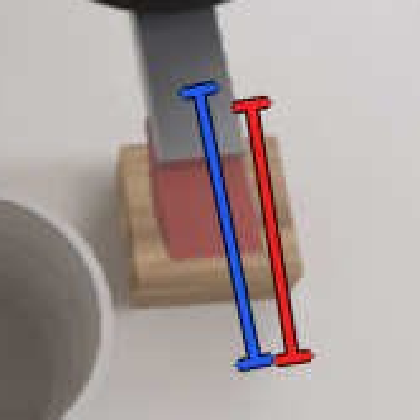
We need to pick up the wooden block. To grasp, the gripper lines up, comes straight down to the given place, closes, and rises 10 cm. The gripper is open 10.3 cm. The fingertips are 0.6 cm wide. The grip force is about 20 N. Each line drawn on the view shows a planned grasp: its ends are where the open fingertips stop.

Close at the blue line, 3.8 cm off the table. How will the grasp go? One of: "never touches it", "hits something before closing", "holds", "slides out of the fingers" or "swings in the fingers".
never touches it
